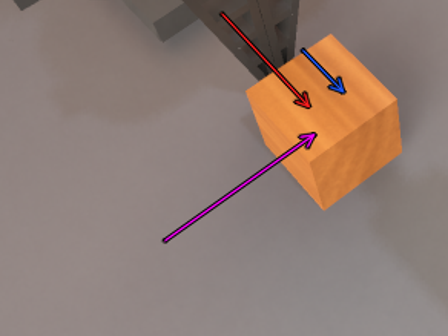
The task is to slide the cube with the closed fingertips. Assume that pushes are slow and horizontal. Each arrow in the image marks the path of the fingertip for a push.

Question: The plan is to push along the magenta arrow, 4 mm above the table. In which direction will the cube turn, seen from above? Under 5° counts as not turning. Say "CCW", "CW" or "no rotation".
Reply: CW
